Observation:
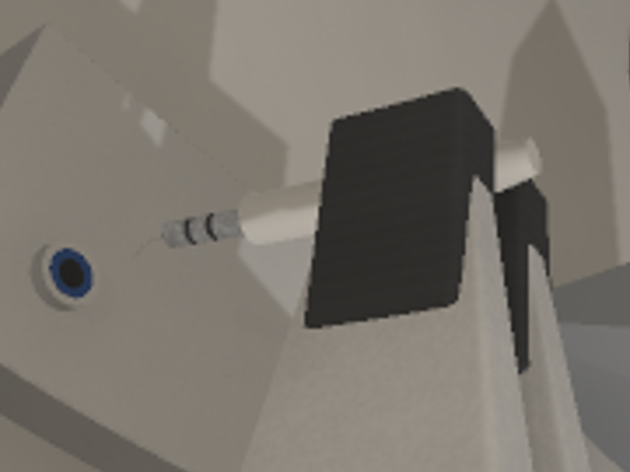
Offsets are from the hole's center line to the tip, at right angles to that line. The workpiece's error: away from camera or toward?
Away from the camera.
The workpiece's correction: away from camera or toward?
Toward the camera.
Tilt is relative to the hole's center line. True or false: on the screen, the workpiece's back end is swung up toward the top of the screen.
False
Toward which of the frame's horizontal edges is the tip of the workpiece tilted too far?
Toward the top edge
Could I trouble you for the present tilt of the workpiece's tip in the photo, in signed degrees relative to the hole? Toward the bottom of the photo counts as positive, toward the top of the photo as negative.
-10°
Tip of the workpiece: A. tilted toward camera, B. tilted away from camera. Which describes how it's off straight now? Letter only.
A
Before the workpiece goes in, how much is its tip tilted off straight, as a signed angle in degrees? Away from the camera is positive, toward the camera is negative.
-9°
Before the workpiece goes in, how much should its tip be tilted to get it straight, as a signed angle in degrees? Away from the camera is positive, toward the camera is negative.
+9°
